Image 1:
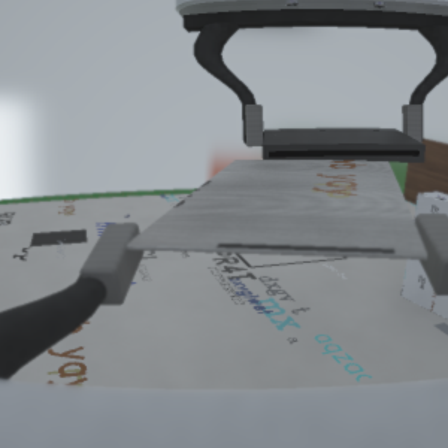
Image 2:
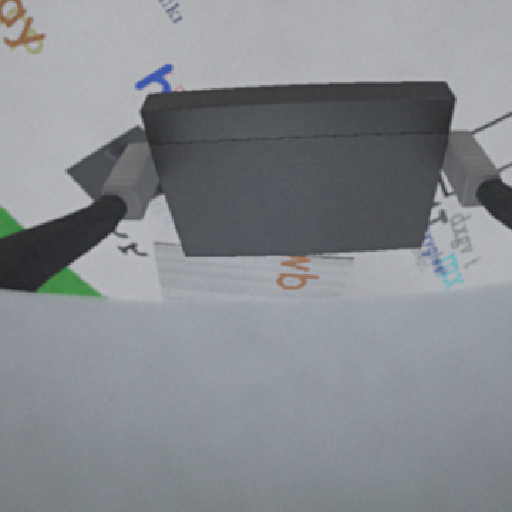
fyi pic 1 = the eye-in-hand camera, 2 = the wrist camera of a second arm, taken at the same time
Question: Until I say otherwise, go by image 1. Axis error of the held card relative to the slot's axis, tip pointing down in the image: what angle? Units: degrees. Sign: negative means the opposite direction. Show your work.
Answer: Tip at [310, 161]
50 mm back along its center line: [293, 197]
If it were straight, that would be at [327, 202]
The difference has a component of 3.6 px up in the image
At about 3.93 px/mm, that's 3.6 / 3.93 = 0.9 mm
Its rear end leans asin(0.9 / 50) = 1° that way, so its tip points down in the image
Answer: 1
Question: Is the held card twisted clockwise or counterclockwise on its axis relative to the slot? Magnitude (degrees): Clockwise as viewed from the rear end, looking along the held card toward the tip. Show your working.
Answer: Across its tip, its midline runs from [239, 161] to [384, 162]
Matched to the slot, that would run from [239, 160] to [384, 162]
So it's rolled about 0°
Answer: 0°
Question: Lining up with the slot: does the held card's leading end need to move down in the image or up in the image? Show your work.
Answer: Tip at [310, 161], slot at [345, 153]
Gap along the axis ≈ 4.6 mm
Pushed straight in, it lands at [309, 158]
Its miss has a component of 6.1 px down in the image
Scale that way ≈ 2.72 px/mm
Offset = 6.1 / 2.72 = 2.2 mm
Answer: Up
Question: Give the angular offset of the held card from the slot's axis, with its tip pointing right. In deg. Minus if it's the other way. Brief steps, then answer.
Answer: Tip at [310, 161]
50 mm back along its center line: [293, 197]
If it were straight, that would be at [327, 202]
The difference has a component of 33.8 px left
At about 4.08 px/mm, that's 33.8 / 4.08 = 8.3 mm
Its rear end leans asin(8.3 / 50) = 10° that way, so its tip points right
Answer: 10
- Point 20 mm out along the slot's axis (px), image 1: [355, 164]
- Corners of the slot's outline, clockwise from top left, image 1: [269, 151], [419, 150], [418, 156], [269, 157]
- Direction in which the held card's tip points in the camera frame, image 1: [0.17, -0.37, 0.91]
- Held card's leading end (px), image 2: [253, 251]
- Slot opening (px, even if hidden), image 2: [303, 244]
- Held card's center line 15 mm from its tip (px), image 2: [251, 285]
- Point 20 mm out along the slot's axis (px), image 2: [305, 288]
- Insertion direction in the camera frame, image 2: [-0.03, -0.76, -0.65]
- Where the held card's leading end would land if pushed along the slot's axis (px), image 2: [252, 240]
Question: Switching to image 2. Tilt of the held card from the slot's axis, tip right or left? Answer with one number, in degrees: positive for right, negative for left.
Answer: 10
